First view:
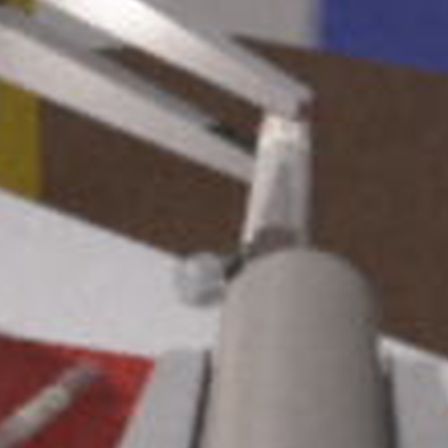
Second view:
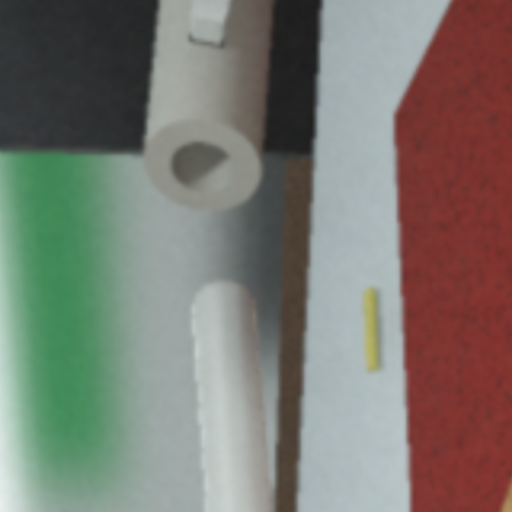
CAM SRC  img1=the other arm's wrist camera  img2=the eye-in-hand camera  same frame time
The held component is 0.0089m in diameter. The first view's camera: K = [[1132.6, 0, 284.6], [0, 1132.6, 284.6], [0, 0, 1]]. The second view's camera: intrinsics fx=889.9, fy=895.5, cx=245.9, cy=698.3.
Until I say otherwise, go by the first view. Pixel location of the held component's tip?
(274, 254)

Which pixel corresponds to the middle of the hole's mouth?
(299, 319)

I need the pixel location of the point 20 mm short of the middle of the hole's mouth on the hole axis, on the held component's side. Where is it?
(302, 240)

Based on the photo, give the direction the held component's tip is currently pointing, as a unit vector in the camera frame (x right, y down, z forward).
[-0.02, 0.35, -0.94]

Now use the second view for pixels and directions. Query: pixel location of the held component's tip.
(222, 299)

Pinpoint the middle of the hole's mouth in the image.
(202, 168)

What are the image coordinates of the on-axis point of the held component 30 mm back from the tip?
(238, 496)

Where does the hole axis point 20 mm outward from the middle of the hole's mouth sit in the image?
(192, 284)

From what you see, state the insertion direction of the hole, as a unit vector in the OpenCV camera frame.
[0.07, -0.98, 0.20]

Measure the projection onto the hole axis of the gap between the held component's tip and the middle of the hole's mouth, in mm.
24.4 mm

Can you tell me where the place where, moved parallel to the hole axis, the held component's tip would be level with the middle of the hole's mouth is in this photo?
(234, 153)

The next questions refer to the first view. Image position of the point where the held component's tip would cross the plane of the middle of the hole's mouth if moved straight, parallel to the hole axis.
(266, 350)

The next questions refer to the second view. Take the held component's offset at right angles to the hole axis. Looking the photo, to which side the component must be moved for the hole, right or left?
Left

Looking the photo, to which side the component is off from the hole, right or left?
Right

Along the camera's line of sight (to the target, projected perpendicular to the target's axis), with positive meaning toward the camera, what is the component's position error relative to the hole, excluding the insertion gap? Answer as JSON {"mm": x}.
{"mm": 3.5}

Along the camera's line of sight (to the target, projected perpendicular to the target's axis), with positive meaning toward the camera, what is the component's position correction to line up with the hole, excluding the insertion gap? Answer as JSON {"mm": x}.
{"mm": -3.5}

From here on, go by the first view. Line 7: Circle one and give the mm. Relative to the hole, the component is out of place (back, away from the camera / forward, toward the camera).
Back, away from the camera, 4.5 mm

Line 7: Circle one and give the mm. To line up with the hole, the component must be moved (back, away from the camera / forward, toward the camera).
Forward, toward the camera, 4.5 mm
